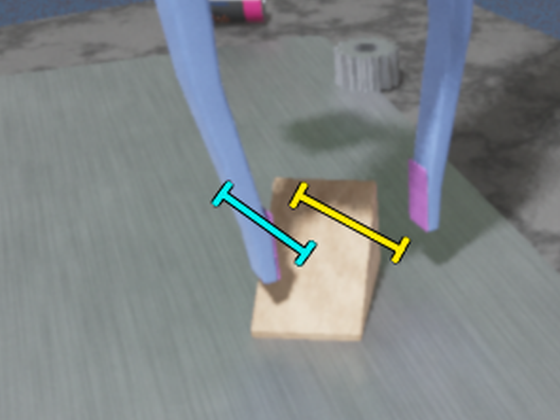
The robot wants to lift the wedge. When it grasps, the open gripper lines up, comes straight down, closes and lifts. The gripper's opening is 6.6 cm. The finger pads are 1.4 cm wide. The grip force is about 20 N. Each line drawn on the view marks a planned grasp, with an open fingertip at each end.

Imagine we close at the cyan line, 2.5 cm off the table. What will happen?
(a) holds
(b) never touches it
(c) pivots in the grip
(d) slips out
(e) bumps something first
d
